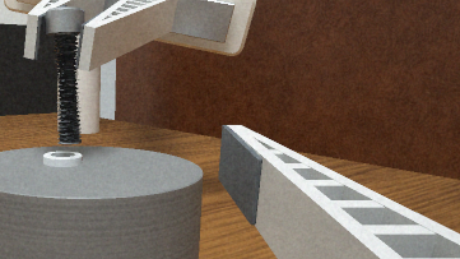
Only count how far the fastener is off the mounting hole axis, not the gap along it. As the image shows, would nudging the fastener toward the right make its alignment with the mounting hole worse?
Yes
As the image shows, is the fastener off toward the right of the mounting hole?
Yes
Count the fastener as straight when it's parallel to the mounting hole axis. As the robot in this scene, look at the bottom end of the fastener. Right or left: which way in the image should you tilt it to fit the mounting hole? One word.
left
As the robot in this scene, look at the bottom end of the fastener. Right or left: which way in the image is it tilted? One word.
right
